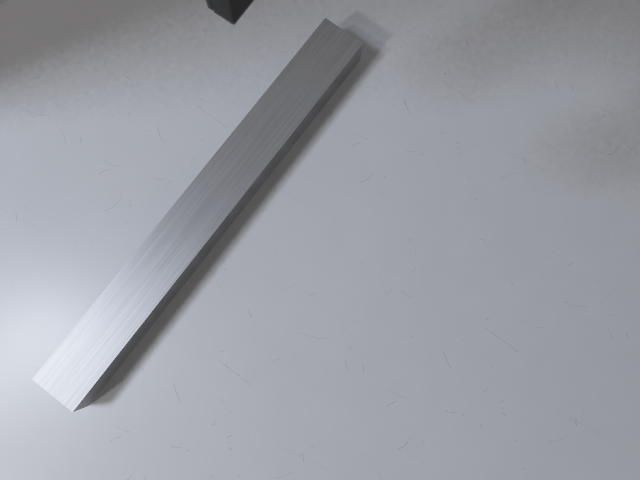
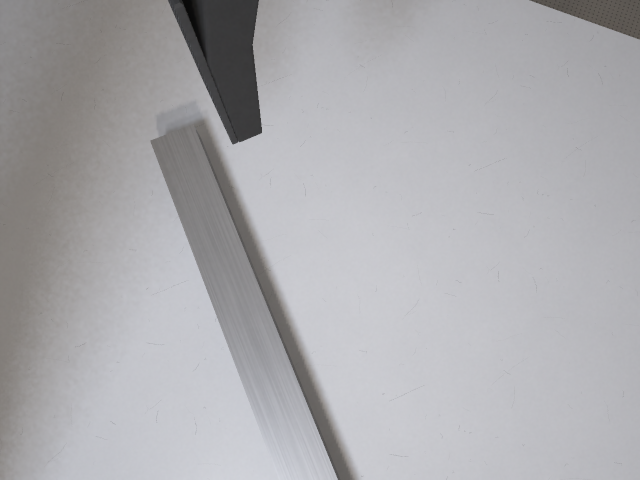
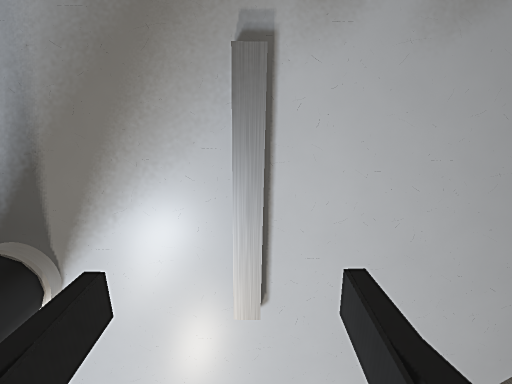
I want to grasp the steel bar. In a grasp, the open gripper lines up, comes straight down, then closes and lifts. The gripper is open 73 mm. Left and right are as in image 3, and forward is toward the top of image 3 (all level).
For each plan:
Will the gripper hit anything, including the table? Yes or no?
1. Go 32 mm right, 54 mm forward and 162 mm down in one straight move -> No
